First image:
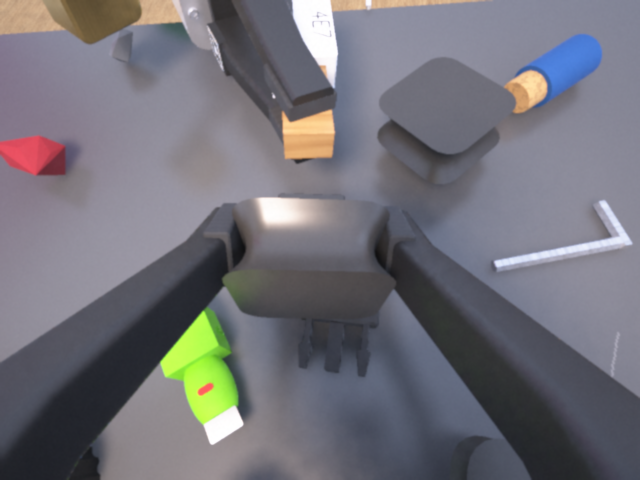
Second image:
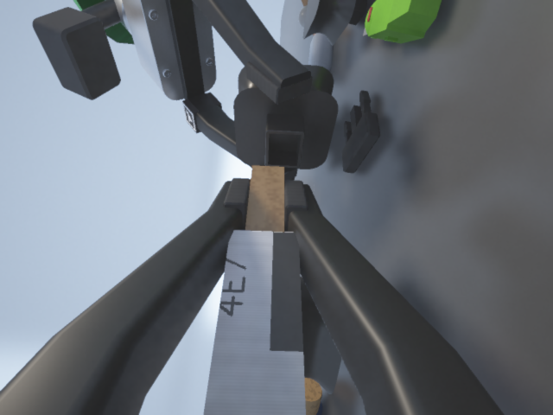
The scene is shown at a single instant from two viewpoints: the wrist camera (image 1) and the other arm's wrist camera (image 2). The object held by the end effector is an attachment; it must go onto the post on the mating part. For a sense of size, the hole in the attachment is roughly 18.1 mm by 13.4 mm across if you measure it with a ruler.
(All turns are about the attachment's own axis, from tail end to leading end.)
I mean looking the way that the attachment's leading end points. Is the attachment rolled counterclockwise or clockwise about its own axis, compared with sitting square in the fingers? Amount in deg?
1° clockwise

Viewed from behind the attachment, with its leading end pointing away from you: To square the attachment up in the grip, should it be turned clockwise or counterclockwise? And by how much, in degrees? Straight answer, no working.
1° counterclockwise

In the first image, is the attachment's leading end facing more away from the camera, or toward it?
Away

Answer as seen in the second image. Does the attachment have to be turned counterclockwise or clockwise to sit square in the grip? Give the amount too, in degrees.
1° clockwise
